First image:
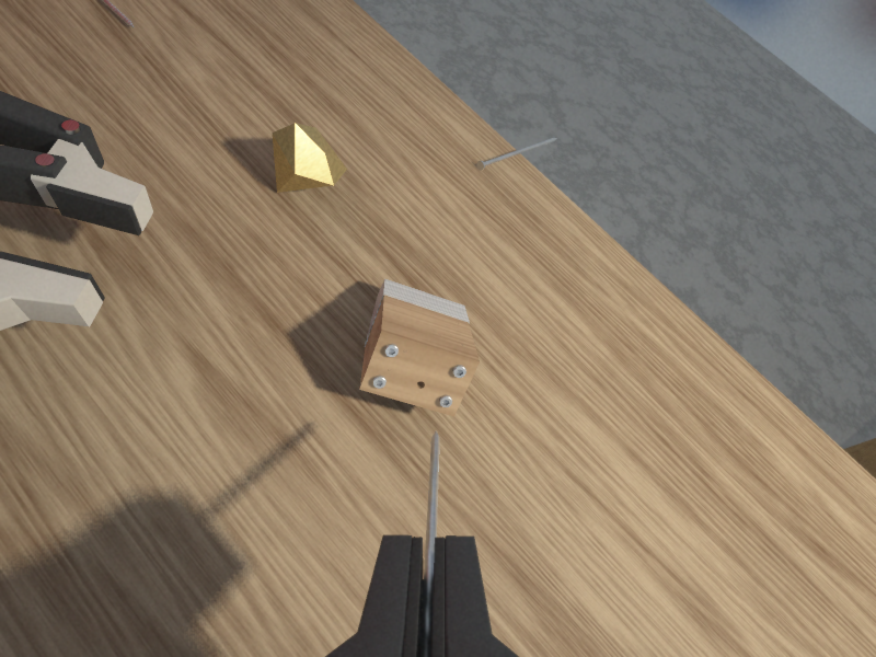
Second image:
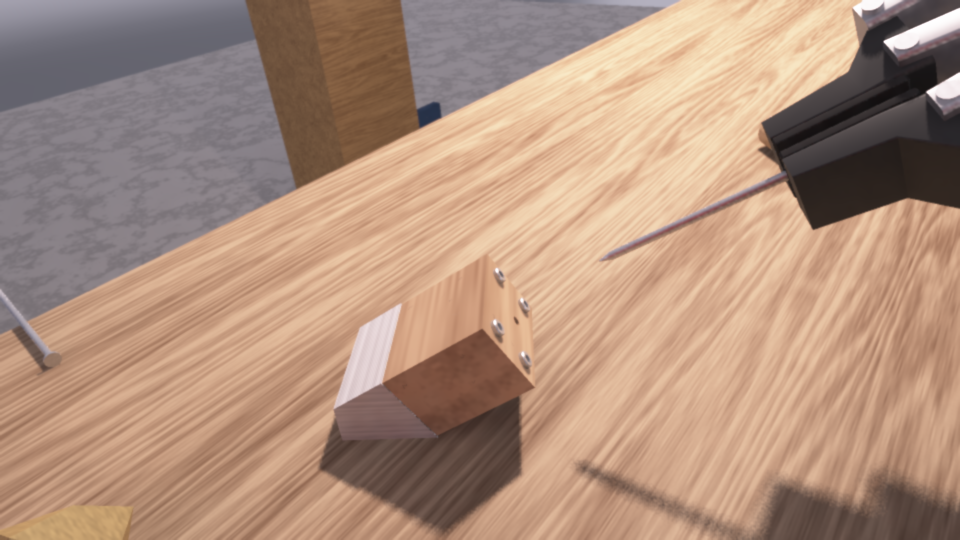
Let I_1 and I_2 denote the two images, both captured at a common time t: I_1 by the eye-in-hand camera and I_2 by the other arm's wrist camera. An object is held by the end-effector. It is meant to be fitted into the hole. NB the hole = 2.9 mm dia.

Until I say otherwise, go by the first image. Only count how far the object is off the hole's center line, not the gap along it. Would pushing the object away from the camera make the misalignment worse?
No

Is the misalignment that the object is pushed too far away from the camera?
No

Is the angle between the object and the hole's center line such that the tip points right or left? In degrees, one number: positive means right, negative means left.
+5

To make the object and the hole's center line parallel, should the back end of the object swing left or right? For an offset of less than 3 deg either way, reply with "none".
Right
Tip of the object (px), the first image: [435, 430]
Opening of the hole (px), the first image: [420, 385]
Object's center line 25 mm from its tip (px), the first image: [433, 490]
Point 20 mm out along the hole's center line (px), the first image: [422, 418]
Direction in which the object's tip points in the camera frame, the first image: [0.02, -0.42, 0.91]
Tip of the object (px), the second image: [599, 261]
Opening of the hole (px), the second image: [516, 321]
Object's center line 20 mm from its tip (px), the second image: [668, 229]
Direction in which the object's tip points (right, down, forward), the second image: [-0.82, 0.41, 0.40]
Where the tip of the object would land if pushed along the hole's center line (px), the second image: [511, 309]
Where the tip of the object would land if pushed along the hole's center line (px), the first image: [430, 381]
